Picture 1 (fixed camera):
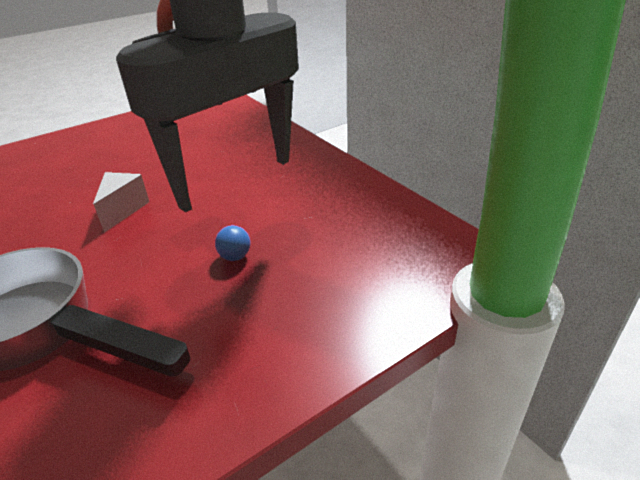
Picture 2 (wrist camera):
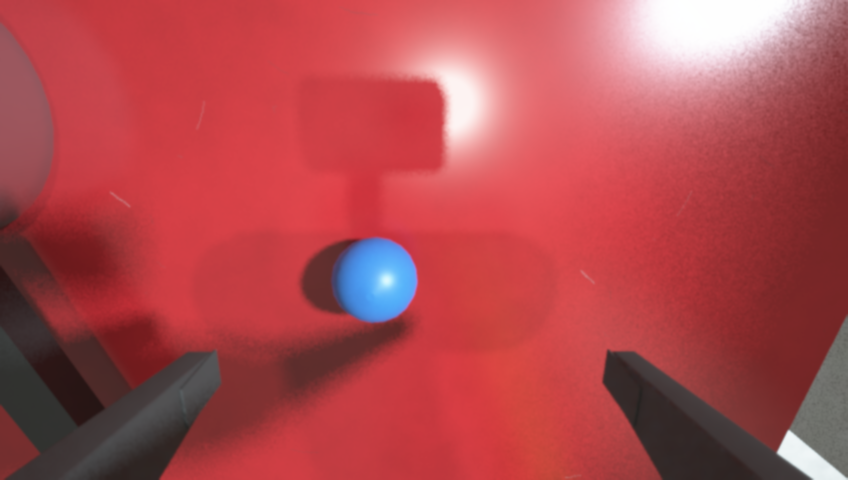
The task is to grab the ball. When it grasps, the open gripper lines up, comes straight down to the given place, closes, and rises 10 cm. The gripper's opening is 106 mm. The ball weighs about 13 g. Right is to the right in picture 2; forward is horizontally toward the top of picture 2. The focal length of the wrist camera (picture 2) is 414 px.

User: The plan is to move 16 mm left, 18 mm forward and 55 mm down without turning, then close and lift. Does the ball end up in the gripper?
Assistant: No
